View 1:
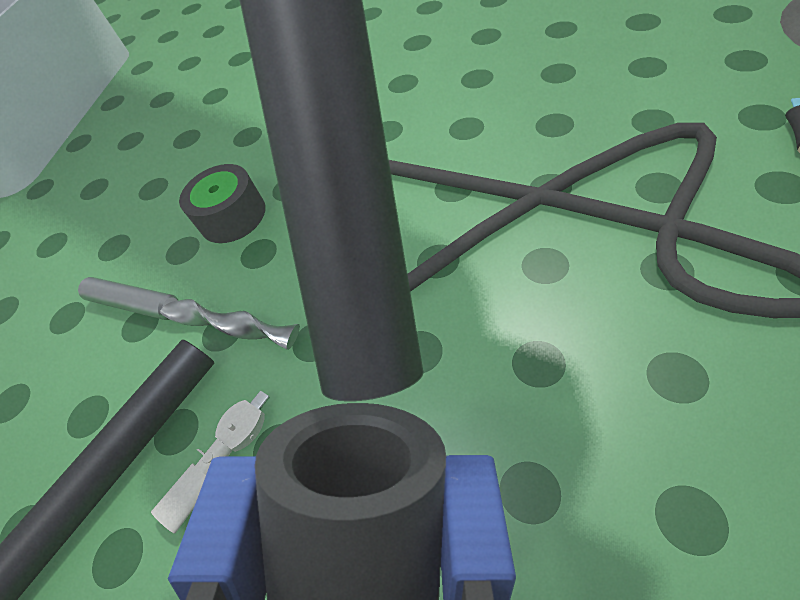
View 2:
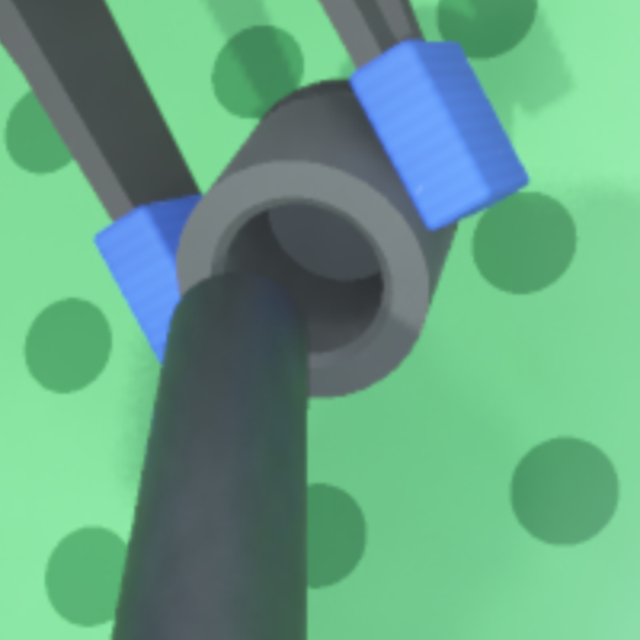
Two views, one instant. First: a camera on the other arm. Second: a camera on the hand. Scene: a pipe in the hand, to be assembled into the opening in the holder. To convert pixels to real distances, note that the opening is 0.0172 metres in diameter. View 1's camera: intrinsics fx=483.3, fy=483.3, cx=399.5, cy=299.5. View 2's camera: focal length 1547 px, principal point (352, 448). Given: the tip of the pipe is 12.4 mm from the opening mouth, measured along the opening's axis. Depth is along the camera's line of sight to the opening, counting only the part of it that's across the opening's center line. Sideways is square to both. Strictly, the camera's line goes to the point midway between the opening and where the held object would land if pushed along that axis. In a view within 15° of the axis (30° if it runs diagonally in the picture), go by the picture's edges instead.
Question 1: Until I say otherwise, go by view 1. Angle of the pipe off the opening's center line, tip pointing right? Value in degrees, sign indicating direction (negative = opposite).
9.6

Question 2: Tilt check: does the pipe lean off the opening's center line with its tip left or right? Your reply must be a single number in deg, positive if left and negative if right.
-9.6

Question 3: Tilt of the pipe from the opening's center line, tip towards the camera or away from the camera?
Towards

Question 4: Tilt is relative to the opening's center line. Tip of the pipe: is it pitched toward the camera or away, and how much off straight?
Toward, 7.4°

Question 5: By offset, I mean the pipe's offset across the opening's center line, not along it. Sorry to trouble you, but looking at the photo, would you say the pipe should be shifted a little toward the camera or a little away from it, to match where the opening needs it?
away
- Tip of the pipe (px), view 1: (372, 379)
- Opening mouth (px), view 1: (352, 450)
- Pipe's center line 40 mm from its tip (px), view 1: (313, 60)
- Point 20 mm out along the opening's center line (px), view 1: (349, 320)
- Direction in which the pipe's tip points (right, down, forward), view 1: [0.16, 0.97, 0.19]
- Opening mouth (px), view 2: (300, 284)
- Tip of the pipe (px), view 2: (238, 336)
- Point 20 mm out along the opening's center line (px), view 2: (254, 372)
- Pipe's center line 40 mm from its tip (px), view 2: (216, 567)
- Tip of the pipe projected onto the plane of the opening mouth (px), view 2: (268, 284)
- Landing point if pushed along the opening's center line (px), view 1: (372, 458)

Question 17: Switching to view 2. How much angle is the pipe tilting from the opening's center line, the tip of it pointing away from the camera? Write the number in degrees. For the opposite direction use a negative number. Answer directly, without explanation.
5.9

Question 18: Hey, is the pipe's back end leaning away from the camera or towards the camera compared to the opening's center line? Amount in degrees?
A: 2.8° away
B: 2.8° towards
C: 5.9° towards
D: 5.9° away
C
